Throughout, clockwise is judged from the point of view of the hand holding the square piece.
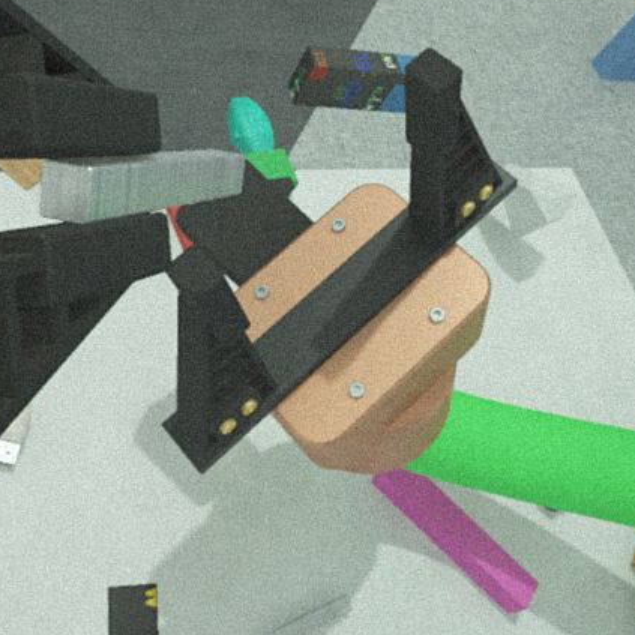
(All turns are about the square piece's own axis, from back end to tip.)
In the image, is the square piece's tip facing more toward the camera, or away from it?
away

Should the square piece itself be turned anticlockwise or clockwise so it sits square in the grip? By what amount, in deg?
13° anticlockwise
